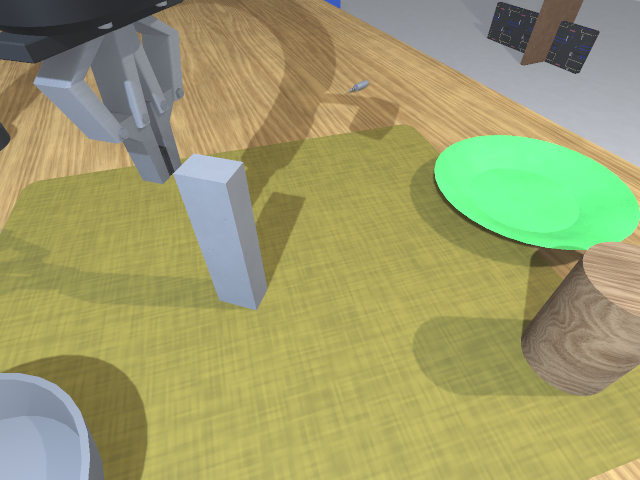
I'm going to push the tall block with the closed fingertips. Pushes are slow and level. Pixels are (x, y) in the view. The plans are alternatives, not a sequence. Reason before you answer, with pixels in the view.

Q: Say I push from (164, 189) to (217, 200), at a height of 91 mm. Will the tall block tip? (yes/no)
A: Center of mass: (229, 242)
The push is 91 mm up, and the edge of the base is 15 mm past the center of mass.
Tipping takes table friction over about 0.2, and most tables have more.
Answer: yes

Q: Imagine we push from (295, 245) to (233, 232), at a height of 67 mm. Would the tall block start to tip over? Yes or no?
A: Center of mass: (229, 242)
The push is 67 mm up, and the edge of the base is 15 mm past the center of mass.
Tipping takes table friction over about 0.2, and most tables have more.
Answer: Yes
